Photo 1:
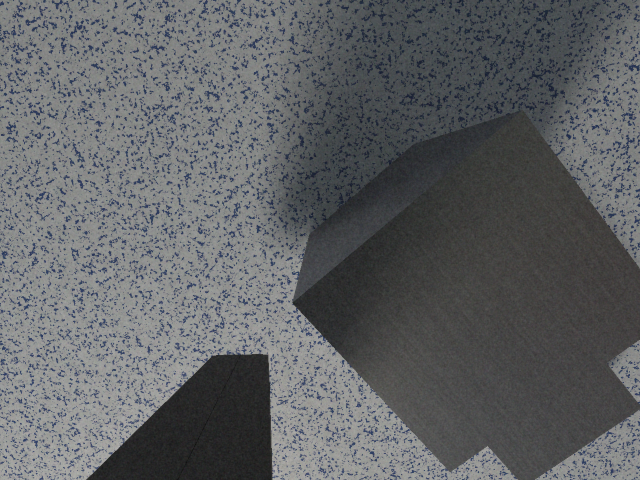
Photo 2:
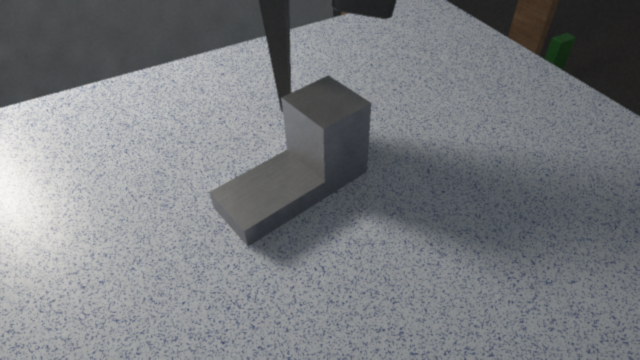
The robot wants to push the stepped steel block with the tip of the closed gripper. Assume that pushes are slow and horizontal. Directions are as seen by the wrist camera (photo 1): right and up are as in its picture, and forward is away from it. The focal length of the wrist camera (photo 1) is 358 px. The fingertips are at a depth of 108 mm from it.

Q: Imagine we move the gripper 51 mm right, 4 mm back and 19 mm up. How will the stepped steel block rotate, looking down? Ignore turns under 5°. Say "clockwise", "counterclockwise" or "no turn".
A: no turn

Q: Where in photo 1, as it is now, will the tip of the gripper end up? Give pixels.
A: [415, 304]

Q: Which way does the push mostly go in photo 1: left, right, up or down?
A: right

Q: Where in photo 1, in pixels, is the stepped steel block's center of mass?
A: [455, 297]

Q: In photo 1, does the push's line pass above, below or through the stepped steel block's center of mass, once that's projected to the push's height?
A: Through it

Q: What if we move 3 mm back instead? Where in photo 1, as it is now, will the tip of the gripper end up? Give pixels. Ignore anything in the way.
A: [240, 367]

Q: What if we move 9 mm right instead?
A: [273, 363]
